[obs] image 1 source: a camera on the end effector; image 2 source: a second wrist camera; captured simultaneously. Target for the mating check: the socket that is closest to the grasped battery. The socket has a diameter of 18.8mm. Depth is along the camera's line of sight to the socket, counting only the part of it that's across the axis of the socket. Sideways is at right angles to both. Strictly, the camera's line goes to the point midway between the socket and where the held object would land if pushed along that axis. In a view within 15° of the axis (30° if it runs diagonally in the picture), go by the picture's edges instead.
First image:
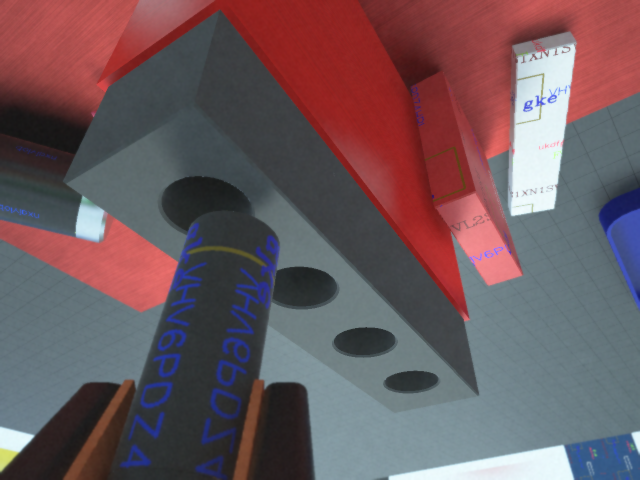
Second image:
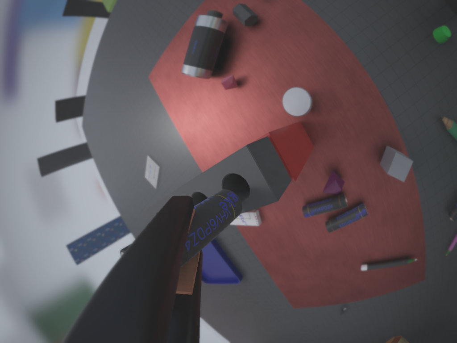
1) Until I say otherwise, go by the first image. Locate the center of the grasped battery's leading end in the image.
(235, 240)
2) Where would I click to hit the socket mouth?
(206, 210)
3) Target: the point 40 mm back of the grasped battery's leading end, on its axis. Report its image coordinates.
(184, 448)
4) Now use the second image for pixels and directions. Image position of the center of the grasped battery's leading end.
(228, 203)
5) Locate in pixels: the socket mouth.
(235, 188)
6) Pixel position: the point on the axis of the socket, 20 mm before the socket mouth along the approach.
(216, 203)
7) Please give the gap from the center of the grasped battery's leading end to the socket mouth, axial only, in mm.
7.6 mm
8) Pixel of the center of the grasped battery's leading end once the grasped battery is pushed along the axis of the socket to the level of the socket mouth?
(235, 198)
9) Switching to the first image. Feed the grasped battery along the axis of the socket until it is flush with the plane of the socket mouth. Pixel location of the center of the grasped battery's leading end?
(239, 212)
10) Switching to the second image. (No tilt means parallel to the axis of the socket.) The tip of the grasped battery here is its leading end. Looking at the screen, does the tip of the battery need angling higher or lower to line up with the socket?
Higher
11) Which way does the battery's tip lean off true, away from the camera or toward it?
Away
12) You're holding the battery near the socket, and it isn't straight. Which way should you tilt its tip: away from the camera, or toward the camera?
toward
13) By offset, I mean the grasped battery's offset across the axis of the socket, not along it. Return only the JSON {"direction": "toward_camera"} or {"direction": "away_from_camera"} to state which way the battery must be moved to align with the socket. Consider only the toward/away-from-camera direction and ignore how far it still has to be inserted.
{"direction": "toward_camera"}
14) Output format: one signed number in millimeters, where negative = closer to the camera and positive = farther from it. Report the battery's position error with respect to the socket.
5.1
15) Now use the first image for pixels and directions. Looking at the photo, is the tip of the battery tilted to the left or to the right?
To the right.
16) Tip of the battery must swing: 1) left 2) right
1
